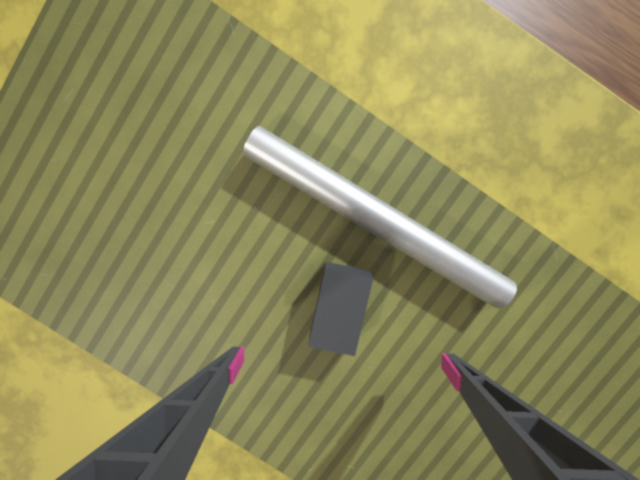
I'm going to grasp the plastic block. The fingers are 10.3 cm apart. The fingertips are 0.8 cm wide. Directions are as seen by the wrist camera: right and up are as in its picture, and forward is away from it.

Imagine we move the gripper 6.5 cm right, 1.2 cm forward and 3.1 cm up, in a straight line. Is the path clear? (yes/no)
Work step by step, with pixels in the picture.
Path of the gripper's tip: (342, 357) to (456, 294)
Height above the table: 3.0 cm to 1.3 cm
After 4.9 cm, a finger hits the plastic block at (323, 317).
Answer: no

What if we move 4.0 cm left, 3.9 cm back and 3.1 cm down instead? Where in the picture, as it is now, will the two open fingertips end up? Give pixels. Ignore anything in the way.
(125, 462) and (376, 472)

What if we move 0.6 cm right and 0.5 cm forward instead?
(257, 351) and (448, 357)

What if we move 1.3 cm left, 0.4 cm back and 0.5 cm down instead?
(217, 367) and (418, 374)

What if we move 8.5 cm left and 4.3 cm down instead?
(83, 436) and (278, 443)
